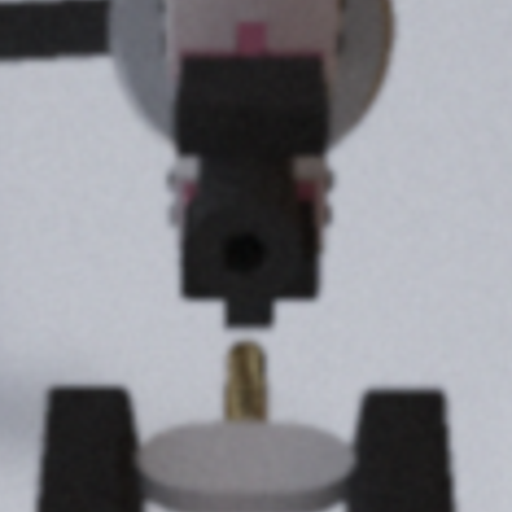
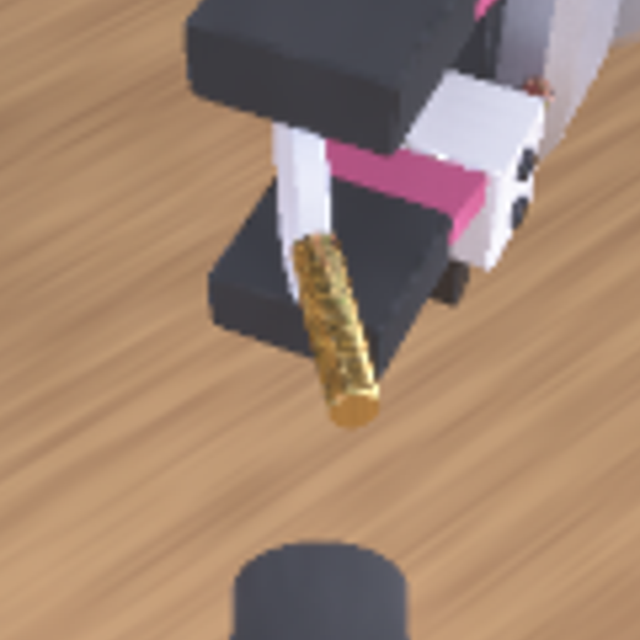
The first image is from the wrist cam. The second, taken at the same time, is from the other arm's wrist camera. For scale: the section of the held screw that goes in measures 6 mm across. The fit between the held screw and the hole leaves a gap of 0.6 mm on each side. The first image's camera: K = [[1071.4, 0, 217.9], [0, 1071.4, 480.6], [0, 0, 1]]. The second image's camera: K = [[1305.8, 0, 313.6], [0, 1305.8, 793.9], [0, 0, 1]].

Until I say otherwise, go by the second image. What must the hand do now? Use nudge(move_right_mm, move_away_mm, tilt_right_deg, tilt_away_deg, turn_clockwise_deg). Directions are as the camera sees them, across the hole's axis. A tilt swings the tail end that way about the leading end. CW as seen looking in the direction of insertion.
nudge(-3.7, -0.4, 11, 0, 0)
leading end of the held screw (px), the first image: (246, 357)
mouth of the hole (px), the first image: (245, 253)
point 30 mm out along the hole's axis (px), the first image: (243, 357)
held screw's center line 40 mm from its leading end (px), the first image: (245, 496)
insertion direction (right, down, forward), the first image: [0.03, -0.64, 0.77]
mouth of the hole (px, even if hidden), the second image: (320, 593)
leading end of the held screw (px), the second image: (354, 411)
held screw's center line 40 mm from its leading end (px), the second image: (293, 162)
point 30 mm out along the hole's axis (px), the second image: (321, 368)
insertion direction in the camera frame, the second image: [-0.01, 0.90, -0.43]
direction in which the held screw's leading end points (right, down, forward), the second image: [0.18, 0.89, -0.43]
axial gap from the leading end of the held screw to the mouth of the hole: 24.2 mm
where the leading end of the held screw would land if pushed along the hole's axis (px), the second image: (356, 595)
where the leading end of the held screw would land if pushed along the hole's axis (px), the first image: (247, 274)
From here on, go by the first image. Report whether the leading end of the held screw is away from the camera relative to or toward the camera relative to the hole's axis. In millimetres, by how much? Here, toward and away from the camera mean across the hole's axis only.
away, 3.7 mm
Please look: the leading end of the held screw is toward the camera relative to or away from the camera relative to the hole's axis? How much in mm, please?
away, 3.7 mm
